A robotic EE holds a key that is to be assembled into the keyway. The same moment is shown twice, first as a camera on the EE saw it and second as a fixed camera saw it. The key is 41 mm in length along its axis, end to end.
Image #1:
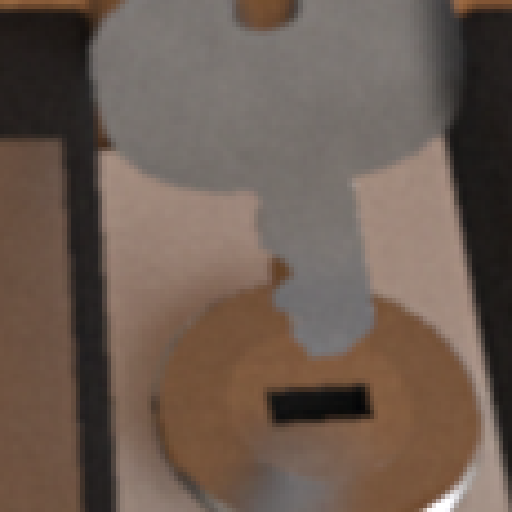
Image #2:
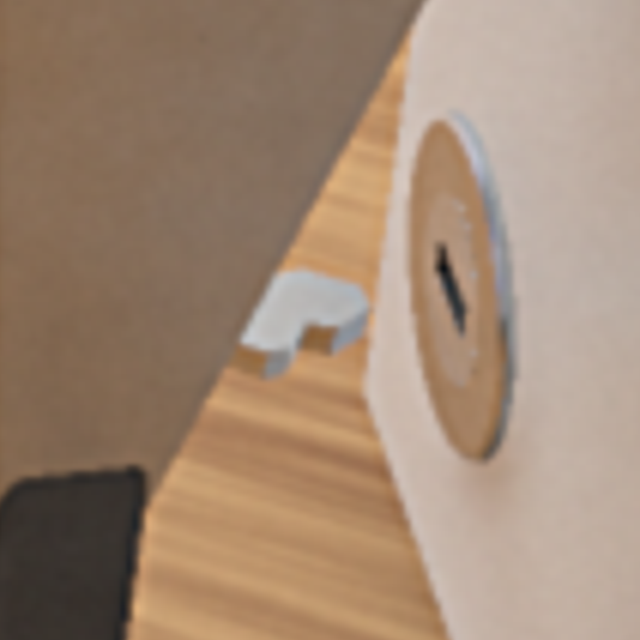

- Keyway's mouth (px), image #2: (451, 288)
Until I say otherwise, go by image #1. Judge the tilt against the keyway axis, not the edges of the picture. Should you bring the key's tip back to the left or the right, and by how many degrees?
The left, 11°
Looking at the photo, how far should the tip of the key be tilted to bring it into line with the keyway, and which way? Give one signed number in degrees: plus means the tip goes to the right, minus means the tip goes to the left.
-11°
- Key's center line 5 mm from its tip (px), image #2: (292, 325)
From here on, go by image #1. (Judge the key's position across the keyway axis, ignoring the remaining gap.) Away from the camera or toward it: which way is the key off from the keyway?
away
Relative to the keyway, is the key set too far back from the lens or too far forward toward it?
Too far back from the lens, 1 mm.
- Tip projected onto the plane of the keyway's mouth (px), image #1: (316, 391)
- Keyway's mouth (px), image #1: (319, 404)
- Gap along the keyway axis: 6 mm
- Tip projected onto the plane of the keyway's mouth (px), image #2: (450, 301)
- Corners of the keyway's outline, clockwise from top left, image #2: (440, 234), (468, 307), (462, 342), (435, 269)
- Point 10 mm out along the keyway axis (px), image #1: (335, 314)
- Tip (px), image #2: (361, 310)
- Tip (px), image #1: (325, 339)
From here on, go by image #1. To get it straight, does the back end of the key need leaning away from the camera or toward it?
Away from the camera
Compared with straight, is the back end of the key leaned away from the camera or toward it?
Toward the camera
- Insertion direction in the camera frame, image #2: [0.99, -0.11, 0.05]
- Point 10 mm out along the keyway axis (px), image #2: (302, 304)
